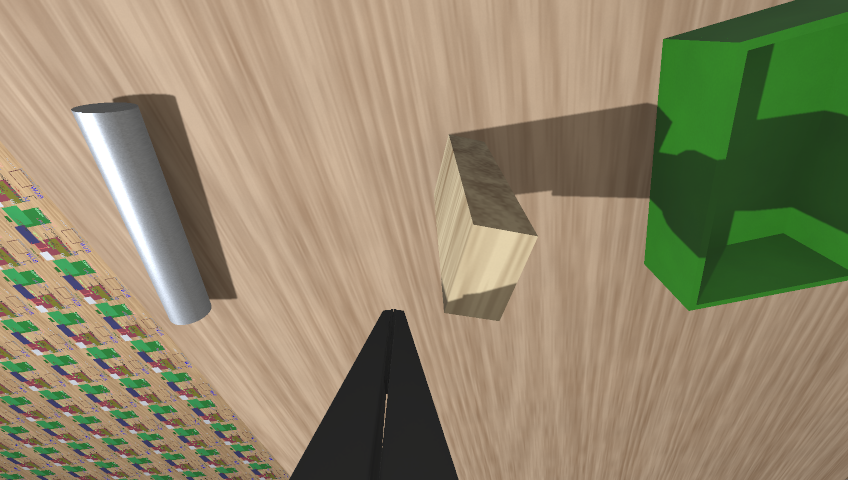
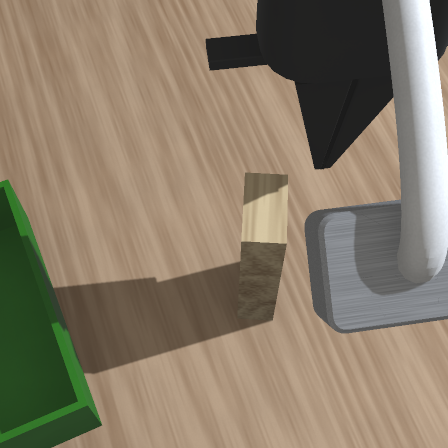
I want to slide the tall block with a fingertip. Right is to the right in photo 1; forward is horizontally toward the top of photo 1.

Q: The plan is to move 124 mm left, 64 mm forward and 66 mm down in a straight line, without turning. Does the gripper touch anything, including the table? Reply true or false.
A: false
